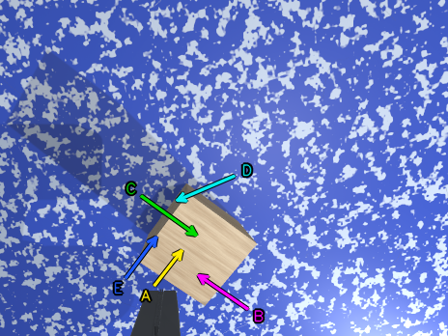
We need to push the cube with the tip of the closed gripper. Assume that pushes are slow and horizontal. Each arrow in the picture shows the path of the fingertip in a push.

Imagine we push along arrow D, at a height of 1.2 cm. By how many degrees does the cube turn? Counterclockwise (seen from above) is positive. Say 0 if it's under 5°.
35
